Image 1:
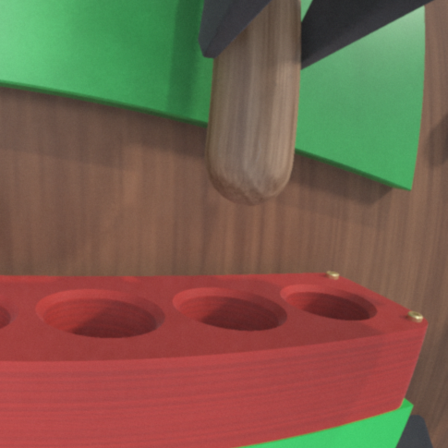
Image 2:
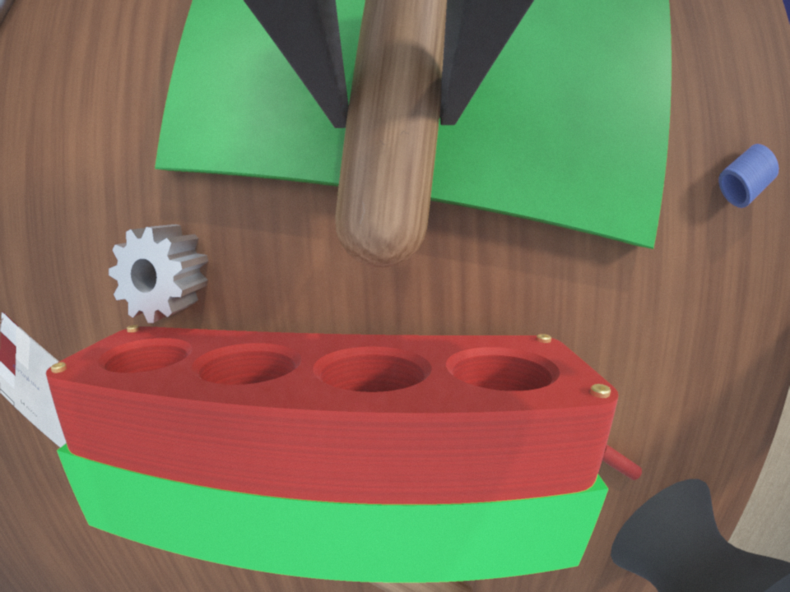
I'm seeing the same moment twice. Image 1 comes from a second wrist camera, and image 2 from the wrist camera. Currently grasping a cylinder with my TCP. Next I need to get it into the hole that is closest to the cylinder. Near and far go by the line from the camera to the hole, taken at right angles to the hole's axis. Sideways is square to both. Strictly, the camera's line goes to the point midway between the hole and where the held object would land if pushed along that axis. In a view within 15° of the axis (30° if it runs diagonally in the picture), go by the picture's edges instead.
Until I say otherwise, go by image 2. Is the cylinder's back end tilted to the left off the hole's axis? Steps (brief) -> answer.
Tip at [376, 266]
50 mm back along its center line: [399, 68]
If it were straight, that would be at [379, 64]
The difference has a component of 20.6 px to the right
At about 4.1 px/mm, that's 20.6 / 4.1 = 5.0 mm
Its back end leans asin(5.0 / 50) = 6° that way, so its tip points to the left
=> no
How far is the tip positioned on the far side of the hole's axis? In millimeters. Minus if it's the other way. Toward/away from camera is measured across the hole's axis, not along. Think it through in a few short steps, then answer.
Image 2: tip at [376, 266], hole at [372, 366]
Image 1: tip at [242, 204], hole at [230, 306]
Let g be the gap along the axis, d the offset away from image 2's camera, and s the offset to the right in image 2
s ≈ 1.0 mm
In image 2 it looks 23.8 mm out along the axis: 0.93 g + 0.38 d = 23.8
In image 1 it looks -0.4 mm across the axis (right is positive): -0.56 d + 0.83 s = -0.4
Solving: g = 24.7 mm, d = 2.2 mm
=> 2.2
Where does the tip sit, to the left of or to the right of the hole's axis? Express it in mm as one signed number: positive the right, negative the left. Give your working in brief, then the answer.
Tip at [376, 266], hole at [372, 366]
Gap along the axis ≈ 24.9 mm
Pushed straight in, it lands at [376, 363]
Its miss has a component of 4.0 px to the right
Scale that way ≈ 3.94 px/mm
Offset = 4.0 / 3.94 = 1.0 mm
=> 1.0
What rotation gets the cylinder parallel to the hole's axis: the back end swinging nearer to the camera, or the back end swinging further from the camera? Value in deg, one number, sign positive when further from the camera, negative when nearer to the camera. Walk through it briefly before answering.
Tip at [376, 266]
50 mm back along its center line: [399, 68]
If it were straight, that would be at [379, 64]
The difference has a component of 1.8 px further from the camera
At about 1.41 px/mm, that's 1.8 / 1.41 = 1.3 mm
Its back end leans asin(1.3 / 50) = 1° that way, so its tip points nearer to the camera
=> -1
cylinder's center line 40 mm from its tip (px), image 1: [257, 42]
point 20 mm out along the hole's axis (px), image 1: [241, 226]
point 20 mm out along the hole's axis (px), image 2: [372, 287]
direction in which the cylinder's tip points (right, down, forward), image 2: [-0.11, 0.98, 0.18]
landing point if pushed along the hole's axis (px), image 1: [229, 303]
